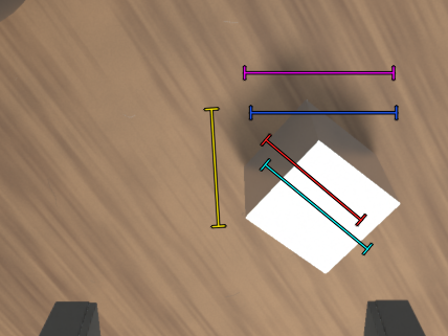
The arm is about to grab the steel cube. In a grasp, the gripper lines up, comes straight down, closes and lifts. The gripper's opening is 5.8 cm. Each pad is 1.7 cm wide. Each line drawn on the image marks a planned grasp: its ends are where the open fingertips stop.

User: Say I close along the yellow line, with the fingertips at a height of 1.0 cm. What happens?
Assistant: The fingers miss it, and close on air.
